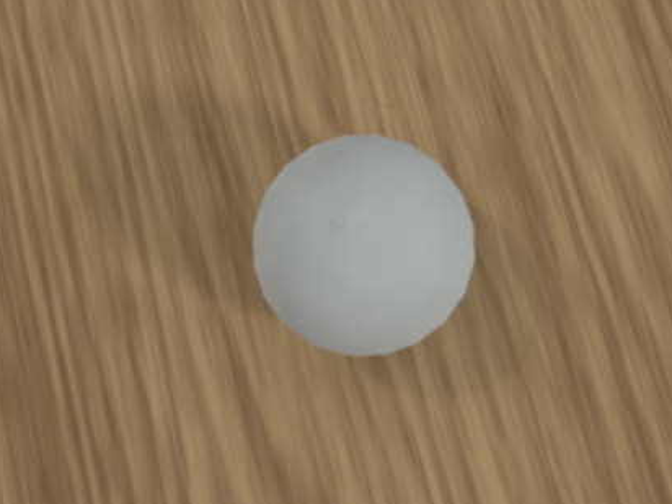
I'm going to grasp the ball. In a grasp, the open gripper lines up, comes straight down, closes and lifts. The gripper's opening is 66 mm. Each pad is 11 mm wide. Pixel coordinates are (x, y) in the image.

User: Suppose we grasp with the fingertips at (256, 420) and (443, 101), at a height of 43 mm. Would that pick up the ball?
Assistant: No
